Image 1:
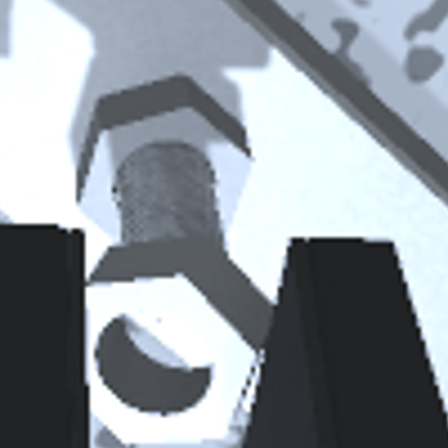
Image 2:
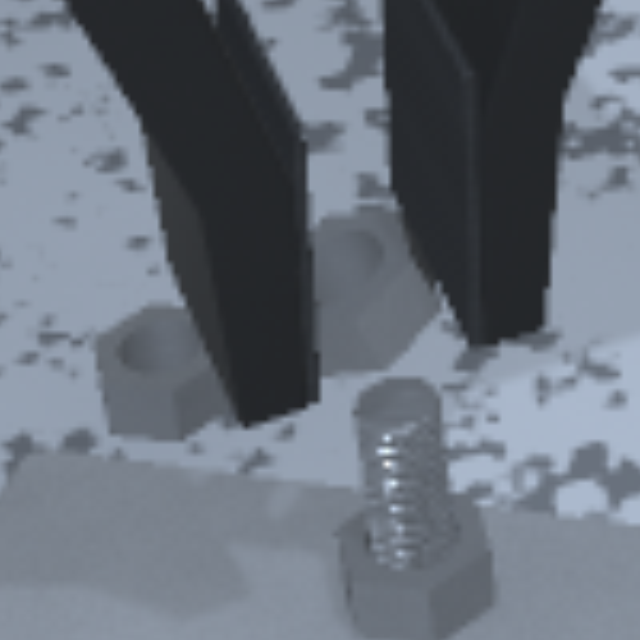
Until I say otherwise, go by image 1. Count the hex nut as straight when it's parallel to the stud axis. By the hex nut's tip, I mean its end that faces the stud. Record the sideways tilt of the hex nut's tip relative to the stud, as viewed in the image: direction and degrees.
Right, 19.0°
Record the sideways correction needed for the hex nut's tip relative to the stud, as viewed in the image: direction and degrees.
Left, 19.0°
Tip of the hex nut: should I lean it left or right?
Left.
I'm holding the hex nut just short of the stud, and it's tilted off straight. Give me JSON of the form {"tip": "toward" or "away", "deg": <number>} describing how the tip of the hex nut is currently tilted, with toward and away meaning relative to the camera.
{"tip": "away", "deg": 5.8}
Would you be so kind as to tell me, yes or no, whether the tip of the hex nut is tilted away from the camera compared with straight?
Yes
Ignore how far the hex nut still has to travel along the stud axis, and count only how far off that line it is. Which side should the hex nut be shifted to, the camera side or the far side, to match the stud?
The far side, 2.0 mm.
